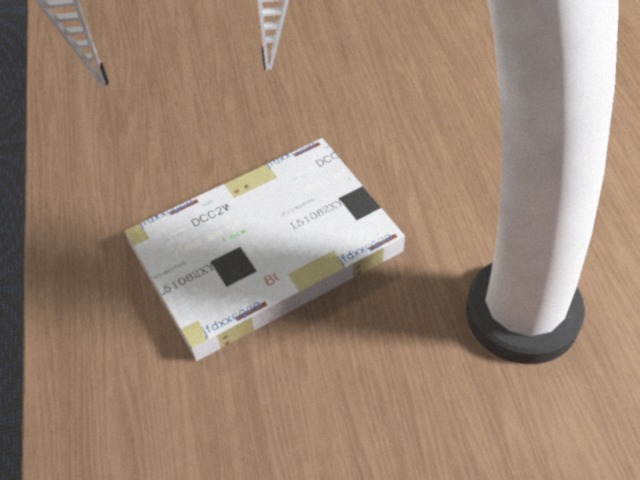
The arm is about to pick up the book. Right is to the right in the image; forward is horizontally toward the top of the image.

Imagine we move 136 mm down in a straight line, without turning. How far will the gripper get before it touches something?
All the way
